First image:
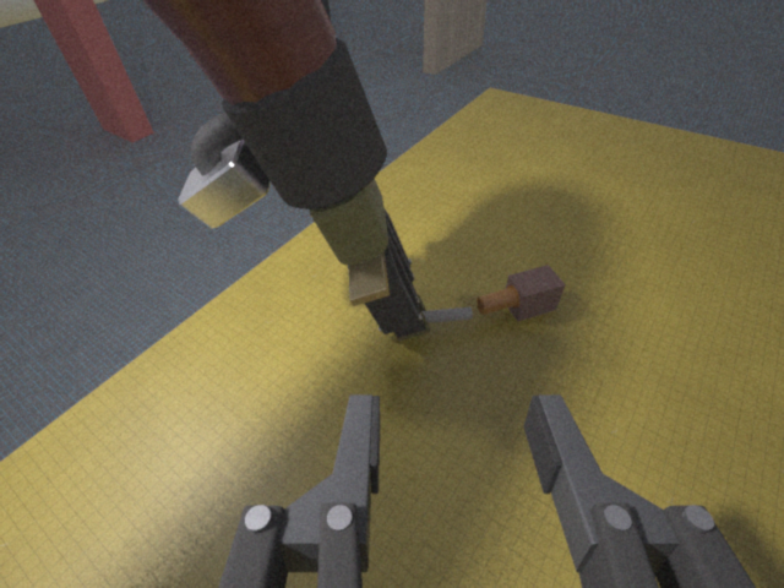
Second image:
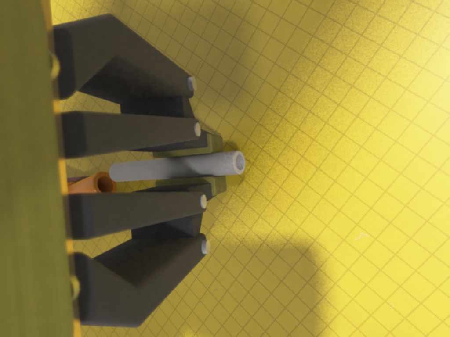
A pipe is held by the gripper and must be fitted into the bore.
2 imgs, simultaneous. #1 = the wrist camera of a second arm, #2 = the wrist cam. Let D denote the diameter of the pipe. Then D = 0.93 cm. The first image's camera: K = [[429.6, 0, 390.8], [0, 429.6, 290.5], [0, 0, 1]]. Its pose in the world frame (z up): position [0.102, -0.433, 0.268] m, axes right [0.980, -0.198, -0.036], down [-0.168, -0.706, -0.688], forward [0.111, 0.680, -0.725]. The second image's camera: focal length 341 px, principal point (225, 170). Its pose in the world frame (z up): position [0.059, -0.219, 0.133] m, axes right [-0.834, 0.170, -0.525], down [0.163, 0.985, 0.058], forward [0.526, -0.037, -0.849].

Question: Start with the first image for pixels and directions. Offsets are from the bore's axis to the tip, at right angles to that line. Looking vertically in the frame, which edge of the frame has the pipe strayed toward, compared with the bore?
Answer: The bottom edge

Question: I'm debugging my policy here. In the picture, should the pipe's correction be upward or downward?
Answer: Upward

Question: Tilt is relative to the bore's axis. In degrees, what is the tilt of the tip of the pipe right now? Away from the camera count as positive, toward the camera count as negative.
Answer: -7°

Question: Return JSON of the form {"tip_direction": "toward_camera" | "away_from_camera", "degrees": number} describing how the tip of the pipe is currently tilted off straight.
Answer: {"tip_direction": "toward_camera", "degrees": 7}

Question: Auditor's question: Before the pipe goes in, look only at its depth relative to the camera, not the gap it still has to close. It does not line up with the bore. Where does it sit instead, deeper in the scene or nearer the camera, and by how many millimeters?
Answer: Nearer the camera, 2 mm
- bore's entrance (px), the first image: (480, 305)
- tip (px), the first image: (470, 313)
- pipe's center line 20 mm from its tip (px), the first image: (444, 315)
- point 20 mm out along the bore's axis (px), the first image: (456, 312)
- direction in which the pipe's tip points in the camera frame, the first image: [1.00, -0.09, 0.05]
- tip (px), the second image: (116, 172)
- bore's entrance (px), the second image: (105, 184)
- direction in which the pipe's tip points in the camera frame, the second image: [-0.84, 0.06, 0.54]
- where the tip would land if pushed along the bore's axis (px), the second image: (104, 177)
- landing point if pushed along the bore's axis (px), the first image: (482, 309)

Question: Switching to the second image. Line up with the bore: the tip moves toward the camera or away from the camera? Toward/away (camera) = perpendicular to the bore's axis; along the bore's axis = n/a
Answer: toward

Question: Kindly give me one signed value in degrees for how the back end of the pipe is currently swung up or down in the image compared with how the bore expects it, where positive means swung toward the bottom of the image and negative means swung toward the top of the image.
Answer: +12°
